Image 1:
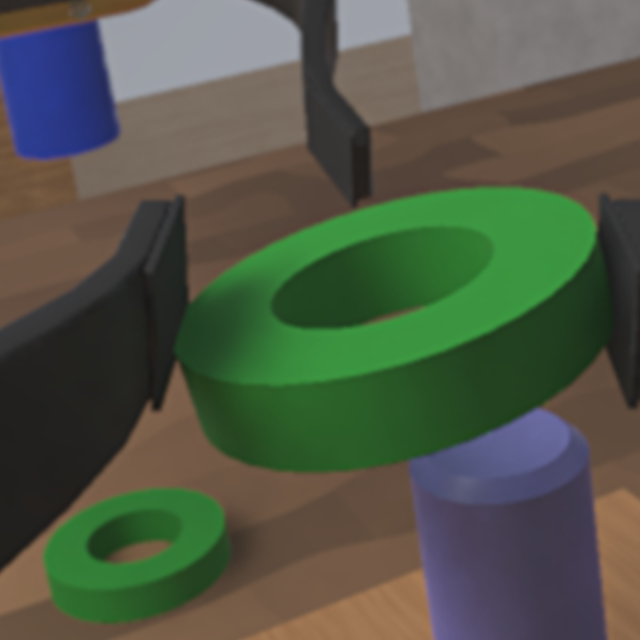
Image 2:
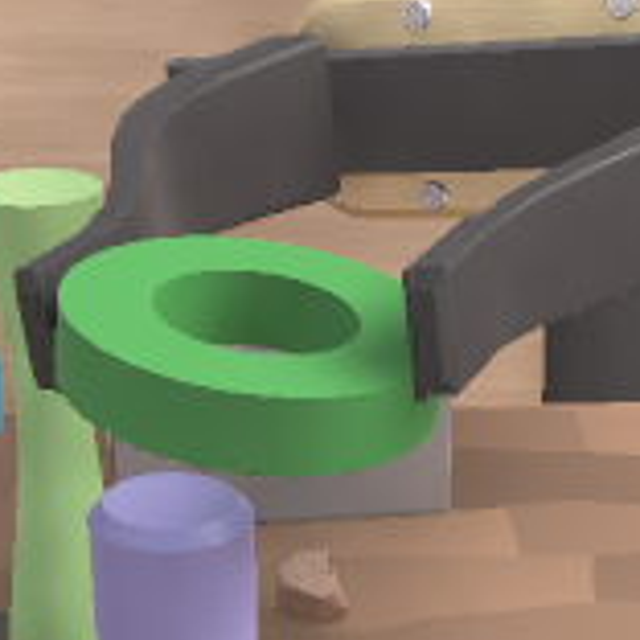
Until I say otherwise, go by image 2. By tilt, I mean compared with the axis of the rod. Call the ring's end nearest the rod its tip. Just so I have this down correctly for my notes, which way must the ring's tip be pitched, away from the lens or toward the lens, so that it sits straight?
Toward

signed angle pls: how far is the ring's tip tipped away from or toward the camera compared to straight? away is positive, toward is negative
+3°

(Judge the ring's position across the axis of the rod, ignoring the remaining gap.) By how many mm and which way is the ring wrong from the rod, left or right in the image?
10 mm right

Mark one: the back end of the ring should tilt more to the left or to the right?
left

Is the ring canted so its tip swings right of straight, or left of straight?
Left

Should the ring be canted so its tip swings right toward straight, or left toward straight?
Right
